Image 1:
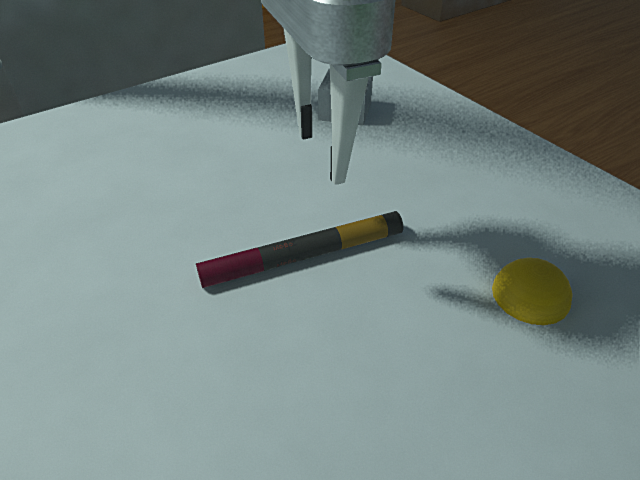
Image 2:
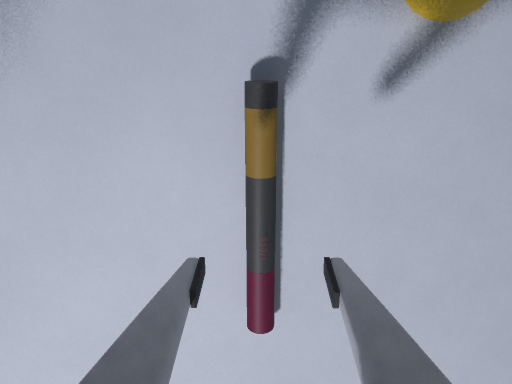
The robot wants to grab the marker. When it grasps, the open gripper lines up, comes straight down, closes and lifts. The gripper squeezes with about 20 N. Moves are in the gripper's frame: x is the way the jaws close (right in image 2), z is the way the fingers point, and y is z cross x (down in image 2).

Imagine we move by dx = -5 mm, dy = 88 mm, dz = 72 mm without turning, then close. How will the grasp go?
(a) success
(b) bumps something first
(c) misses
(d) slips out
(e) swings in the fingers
c
